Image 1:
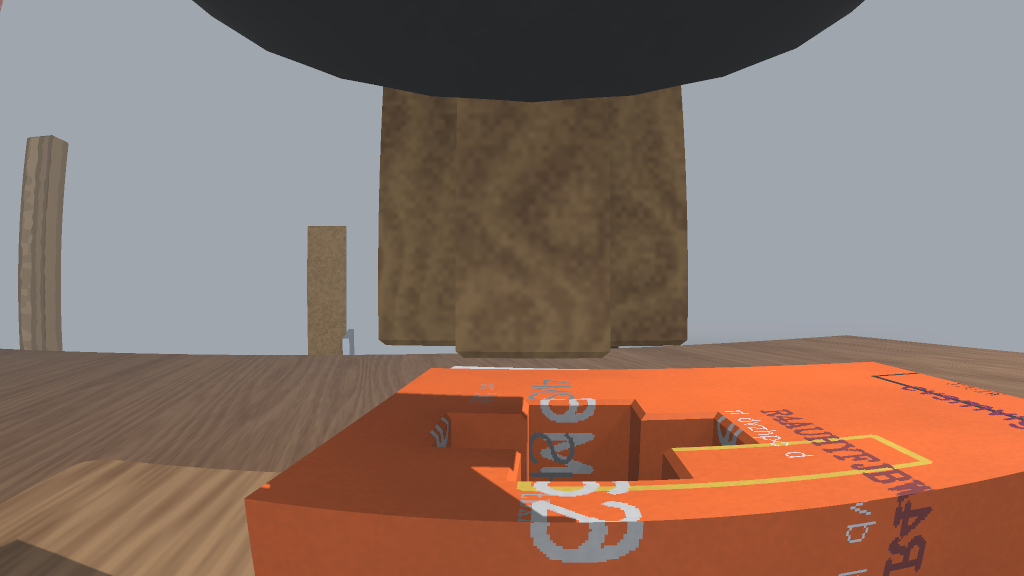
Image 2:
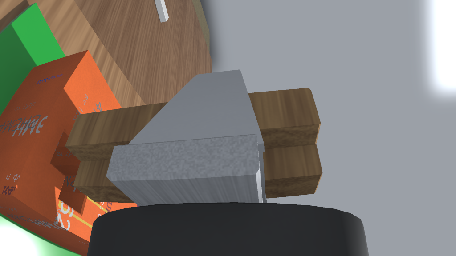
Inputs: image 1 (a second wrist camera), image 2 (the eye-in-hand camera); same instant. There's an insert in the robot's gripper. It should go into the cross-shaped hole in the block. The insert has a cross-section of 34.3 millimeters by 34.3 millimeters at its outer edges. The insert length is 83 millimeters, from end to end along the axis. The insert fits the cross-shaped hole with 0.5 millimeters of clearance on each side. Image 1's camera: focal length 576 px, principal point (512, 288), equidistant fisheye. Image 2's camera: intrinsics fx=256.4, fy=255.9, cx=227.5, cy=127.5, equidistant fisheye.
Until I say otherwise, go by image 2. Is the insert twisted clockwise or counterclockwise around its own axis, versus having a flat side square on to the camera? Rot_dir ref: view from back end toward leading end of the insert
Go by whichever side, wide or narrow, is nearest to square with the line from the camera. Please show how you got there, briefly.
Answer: Across its leading end, its midline runs from (83, 192) to (104, 123)
Square to the camera, that would run from (97, 195) to (92, 115)
So it's rolled about 34° clockwise
So: clockwise

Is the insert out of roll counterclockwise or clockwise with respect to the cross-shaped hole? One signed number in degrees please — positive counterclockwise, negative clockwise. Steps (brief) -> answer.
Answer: Across its leading end, its midline runs from (83, 192) to (104, 123)
Matched to the cross-shaped hole, that would run from (82, 191) to (105, 124)
So it's rolled about 2° counterclockwise
So: 2

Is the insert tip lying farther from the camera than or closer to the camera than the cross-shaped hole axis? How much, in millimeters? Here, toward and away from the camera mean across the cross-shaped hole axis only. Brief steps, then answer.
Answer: Image 2: leading end at (94, 155), cross-shaped hole at (82, 169)
Image 1: leading end at (532, 340), cross-shaped hole at (588, 429)
Let g be the gap along the axis, d the offset away from image 2's camera, and s the offset downward in image 2
s ≈ -5.8 mm
In image 2 it looks 5.2 mm out along the axis: 0.77 g + 0.64 d + 0.02 s = 5.2
In image 1 it looks -6.8 mm across the axis (right is positive): 0.79 d + 0.61 s = -6.8
Solving: g = 10.3 mm, d = -4.1 mm
So: closer, 4.1 mm

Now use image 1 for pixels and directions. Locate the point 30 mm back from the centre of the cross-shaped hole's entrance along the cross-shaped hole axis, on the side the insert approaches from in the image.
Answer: (588, 175)

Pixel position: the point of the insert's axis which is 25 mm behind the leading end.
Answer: (532, 136)

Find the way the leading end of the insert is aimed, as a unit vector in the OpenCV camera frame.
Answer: [0.00, 1.00, 0.01]

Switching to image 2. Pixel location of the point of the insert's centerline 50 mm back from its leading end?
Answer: (214, 147)

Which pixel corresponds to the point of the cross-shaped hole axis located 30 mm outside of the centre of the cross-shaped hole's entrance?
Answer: (141, 168)

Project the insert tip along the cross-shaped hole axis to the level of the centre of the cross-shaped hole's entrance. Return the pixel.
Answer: (75, 156)

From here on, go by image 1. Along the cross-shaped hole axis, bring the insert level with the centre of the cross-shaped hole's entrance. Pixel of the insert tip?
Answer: (532, 424)

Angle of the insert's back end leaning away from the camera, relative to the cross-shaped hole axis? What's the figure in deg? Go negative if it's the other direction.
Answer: 0

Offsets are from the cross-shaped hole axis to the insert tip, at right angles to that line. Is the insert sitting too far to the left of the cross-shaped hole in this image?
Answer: Yes

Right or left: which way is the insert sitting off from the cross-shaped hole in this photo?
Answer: left
